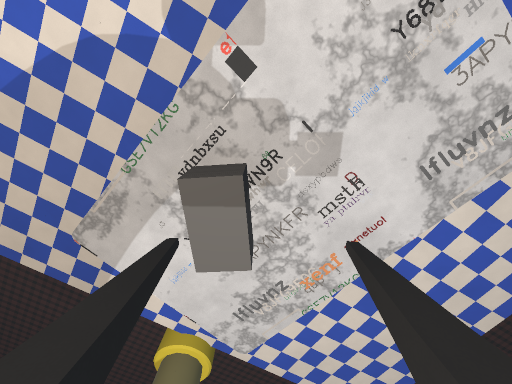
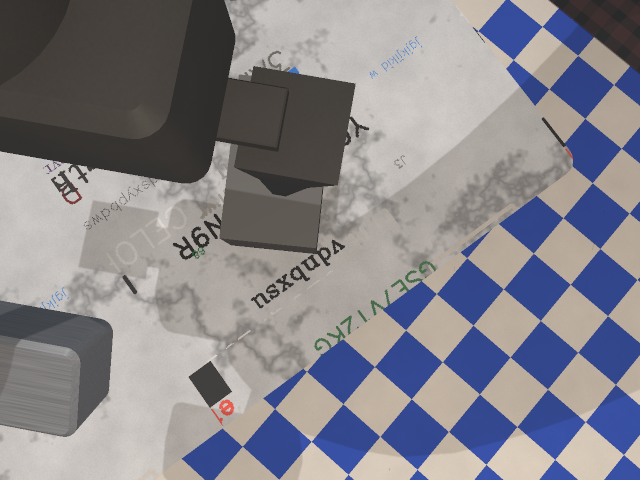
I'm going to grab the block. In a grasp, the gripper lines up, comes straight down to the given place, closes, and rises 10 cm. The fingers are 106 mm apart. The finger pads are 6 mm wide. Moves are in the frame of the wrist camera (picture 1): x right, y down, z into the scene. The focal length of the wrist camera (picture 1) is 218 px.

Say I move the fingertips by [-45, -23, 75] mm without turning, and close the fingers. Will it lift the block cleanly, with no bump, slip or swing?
Yes.
